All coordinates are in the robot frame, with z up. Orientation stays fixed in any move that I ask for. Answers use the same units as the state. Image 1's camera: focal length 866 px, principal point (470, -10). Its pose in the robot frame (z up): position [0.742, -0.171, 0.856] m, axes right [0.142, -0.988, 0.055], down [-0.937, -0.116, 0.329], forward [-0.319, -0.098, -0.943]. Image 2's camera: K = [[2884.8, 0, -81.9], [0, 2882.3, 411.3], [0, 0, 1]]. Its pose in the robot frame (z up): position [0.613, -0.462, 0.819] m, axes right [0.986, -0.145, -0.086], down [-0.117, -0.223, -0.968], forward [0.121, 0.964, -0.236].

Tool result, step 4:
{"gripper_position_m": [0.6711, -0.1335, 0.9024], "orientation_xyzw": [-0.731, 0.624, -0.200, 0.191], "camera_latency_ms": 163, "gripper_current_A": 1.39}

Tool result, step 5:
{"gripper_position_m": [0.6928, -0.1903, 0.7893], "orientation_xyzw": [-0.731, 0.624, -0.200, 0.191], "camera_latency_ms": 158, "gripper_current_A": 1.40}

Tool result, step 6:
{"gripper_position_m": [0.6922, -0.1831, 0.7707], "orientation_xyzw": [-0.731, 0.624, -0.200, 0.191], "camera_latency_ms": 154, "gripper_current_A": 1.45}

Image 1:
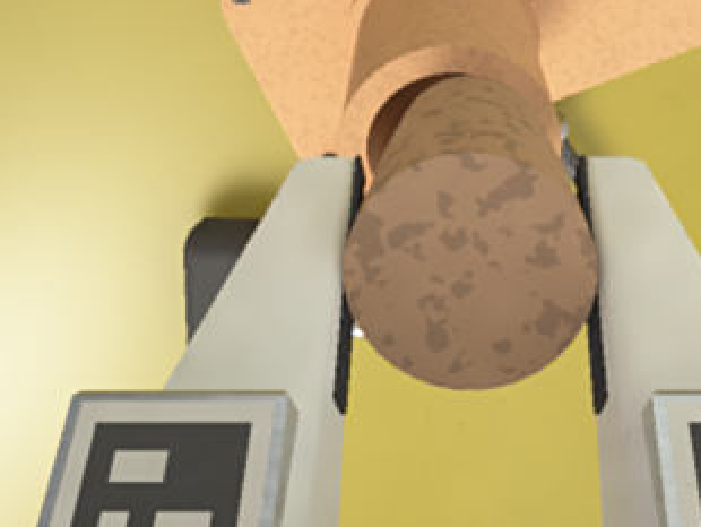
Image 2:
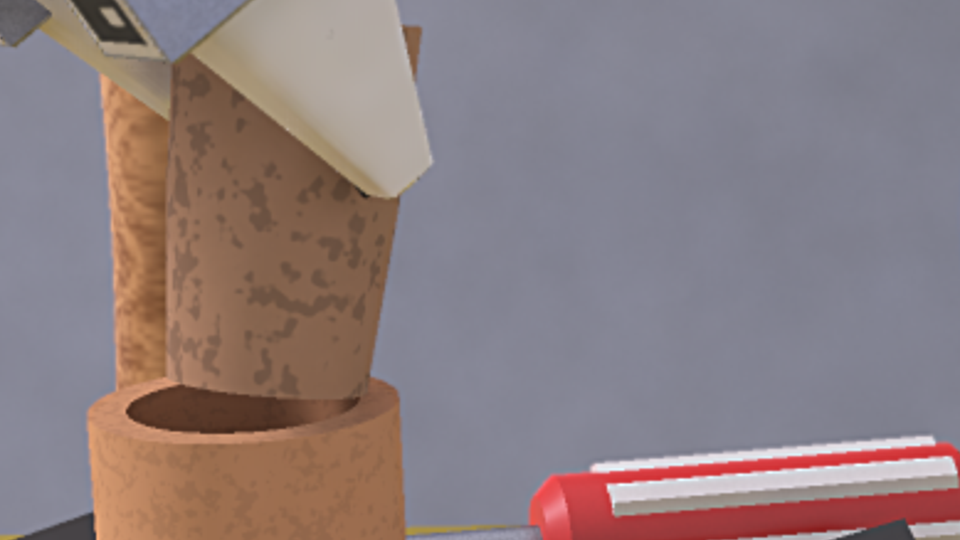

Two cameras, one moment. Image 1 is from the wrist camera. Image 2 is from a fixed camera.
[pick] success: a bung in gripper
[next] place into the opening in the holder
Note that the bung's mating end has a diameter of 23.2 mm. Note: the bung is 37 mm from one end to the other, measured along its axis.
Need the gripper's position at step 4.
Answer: [0.6711, -0.1335, 0.9024]

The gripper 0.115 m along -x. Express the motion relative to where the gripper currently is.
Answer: [-0.1150, 0.0000, 0.0000]
